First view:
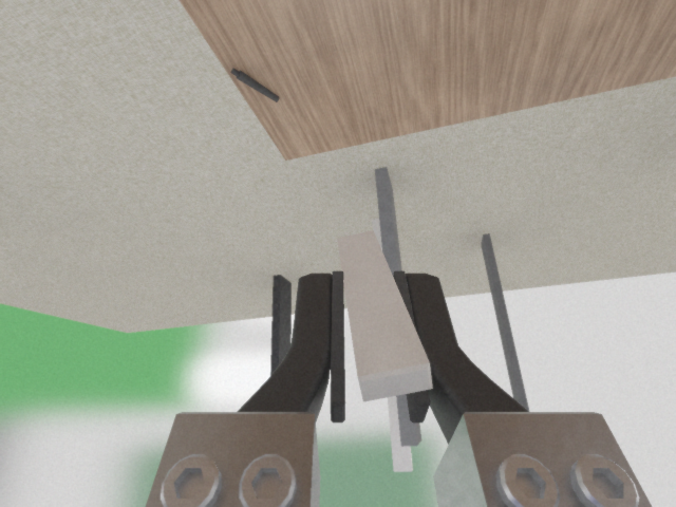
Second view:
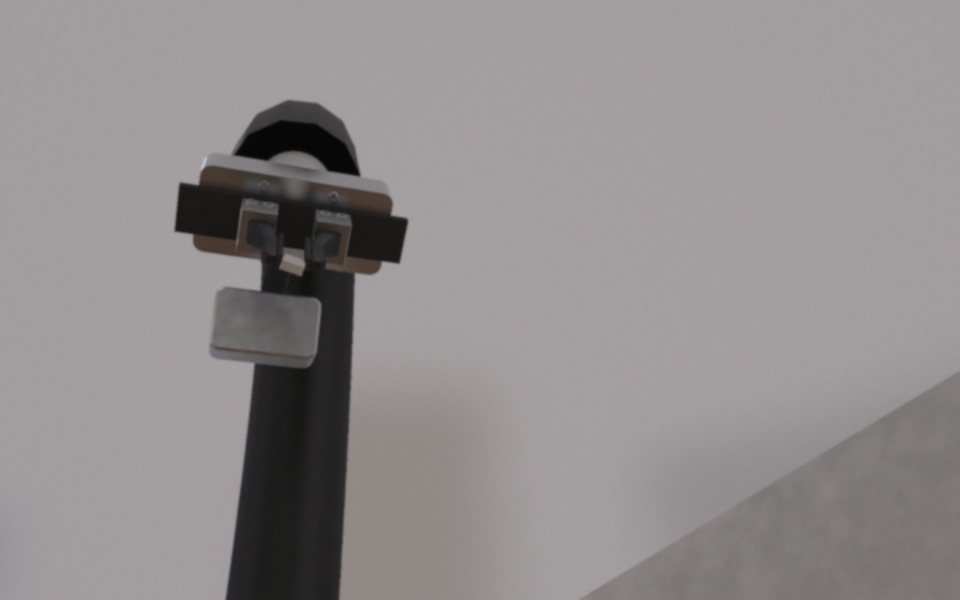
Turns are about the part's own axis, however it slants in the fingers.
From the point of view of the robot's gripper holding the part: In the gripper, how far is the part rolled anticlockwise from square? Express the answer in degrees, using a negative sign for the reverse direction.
11.4
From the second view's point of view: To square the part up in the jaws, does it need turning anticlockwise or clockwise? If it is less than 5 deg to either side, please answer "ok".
anticlockwise
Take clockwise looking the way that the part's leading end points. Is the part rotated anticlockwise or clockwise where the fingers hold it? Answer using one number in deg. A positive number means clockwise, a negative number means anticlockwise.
-11.4
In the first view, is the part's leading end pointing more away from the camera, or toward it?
away
